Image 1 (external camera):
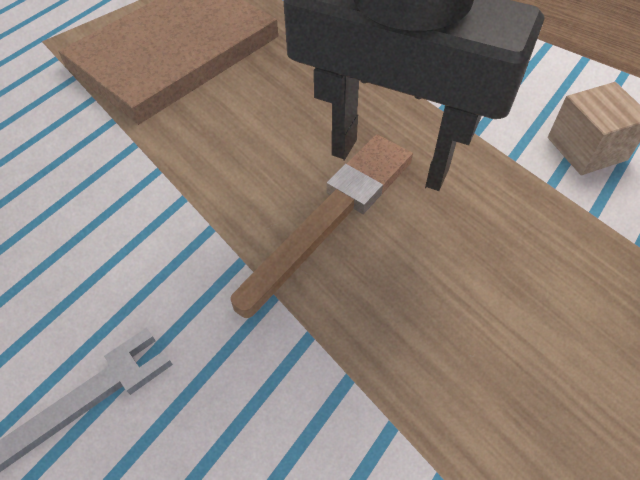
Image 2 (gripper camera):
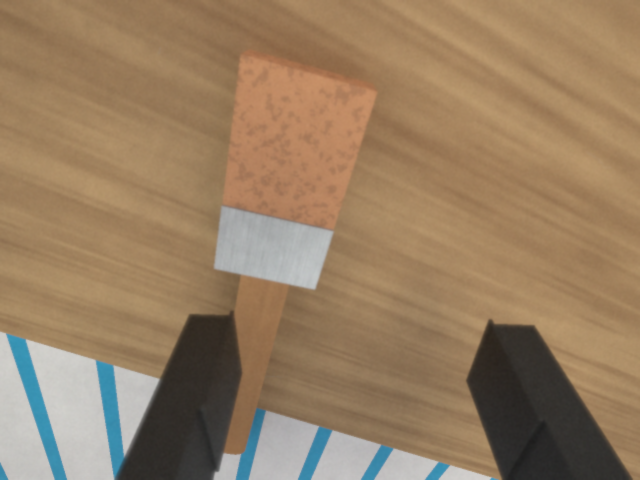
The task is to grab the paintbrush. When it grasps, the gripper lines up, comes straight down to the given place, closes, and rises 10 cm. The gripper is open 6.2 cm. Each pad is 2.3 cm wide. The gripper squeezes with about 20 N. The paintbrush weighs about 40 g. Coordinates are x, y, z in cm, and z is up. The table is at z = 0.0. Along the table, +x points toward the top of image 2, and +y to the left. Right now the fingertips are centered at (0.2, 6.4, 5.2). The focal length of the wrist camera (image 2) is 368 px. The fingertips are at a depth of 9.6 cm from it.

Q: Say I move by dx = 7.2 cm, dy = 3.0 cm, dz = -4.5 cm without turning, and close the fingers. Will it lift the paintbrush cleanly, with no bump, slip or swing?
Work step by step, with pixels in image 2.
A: Open fingertips: (124, 17) and (363, 24)
Their height above the table: 0.7 cm
Way in: clear.
The fingers overlap it by 0.5 cm from their tips.
They only catch its edge, so the first finger pushes it aside.
Answer: No.

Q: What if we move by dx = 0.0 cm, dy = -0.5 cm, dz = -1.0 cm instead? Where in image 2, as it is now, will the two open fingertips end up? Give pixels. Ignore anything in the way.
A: (261, 316) and (480, 323)

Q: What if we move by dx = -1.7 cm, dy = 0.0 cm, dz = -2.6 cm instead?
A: (260, 318) and (439, 324)
